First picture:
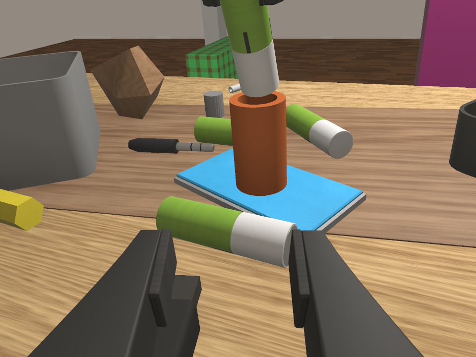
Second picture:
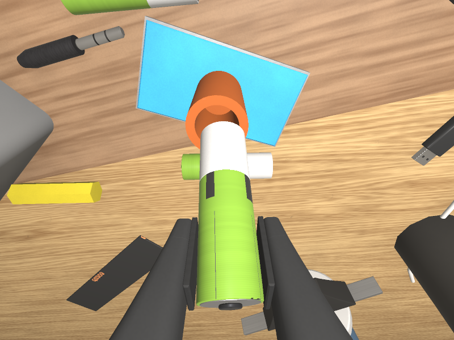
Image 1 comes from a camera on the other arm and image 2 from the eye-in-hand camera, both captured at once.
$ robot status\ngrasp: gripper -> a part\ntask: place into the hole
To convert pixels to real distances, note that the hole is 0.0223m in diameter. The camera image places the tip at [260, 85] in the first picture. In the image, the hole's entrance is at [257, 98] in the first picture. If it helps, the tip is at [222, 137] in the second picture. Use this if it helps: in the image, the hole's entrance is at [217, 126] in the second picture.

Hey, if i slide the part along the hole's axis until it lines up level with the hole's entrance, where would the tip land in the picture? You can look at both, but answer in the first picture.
[260, 99]
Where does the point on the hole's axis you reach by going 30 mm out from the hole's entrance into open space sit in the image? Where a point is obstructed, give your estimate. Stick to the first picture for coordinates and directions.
[254, 42]
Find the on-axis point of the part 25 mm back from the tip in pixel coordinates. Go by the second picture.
[224, 181]
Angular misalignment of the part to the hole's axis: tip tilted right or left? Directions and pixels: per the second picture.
Left
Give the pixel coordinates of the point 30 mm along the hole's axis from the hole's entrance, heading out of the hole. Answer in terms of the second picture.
[215, 157]
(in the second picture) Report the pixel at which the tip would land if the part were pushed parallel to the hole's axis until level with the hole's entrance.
[222, 130]
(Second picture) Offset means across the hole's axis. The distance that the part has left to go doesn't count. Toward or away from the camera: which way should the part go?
Toward the camera
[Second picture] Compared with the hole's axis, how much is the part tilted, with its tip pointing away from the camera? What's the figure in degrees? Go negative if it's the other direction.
-21
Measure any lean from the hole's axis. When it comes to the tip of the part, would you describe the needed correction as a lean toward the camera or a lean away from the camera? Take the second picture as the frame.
Away
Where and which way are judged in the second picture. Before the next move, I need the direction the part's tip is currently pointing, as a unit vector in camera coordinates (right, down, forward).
[-0.04, -0.82, 0.58]
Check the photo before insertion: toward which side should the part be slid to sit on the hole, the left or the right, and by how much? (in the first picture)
The left, 2 mm
